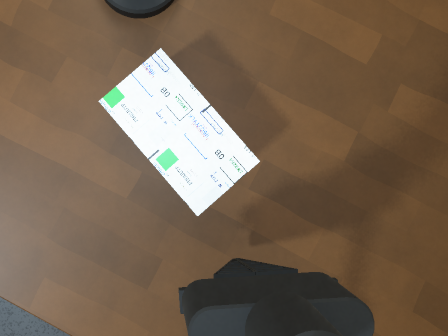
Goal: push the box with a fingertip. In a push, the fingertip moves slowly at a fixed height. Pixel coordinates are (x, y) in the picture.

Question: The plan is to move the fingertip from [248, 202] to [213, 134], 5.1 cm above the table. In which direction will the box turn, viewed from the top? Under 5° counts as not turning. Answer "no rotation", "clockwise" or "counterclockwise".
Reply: counterclockwise
